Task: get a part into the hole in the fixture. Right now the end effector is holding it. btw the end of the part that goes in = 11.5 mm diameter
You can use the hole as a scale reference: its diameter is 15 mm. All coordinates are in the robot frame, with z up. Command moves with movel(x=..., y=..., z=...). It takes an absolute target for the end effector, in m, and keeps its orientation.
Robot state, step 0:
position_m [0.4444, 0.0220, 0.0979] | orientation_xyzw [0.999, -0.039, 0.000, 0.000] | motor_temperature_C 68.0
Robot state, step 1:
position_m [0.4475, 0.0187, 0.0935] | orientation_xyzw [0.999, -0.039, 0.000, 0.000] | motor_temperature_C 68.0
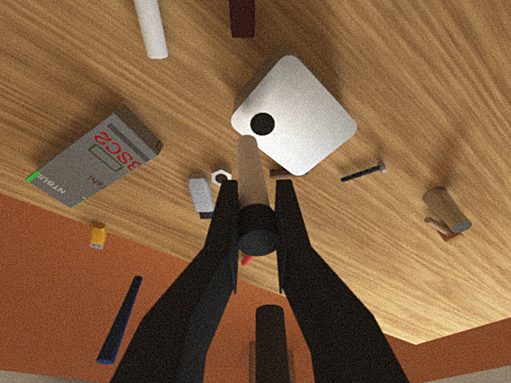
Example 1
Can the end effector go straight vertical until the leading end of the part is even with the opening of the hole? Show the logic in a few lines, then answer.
Now at [0.4475, 0.0187, 0.0935]
Move by [0.0000, 0.0000, -0.0201]
x: 0.4475 + 0.0000 = 0.4475
y: 0.0187 + 0.0000 = 0.0187
z: 0.0935 - 0.0201 = 0.0734
Answer: movel(x=0.4475, y=0.0187, z=0.0734)
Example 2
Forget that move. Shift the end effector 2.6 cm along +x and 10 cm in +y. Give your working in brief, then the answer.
Now at [0.4475, 0.0187, 0.0935]
Move by [0.0260, 0.1000, 0.0000]
x: 0.4475 + 0.0260 = 0.4735
y: 0.0187 + 0.1000 = 0.1187
z: 0.0935 + 0.0000 = 0.0935
Answer: movel(x=0.4735, y=0.1187, z=0.0935)
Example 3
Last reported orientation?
[0.999, -0.039, 0.000, 0.000]
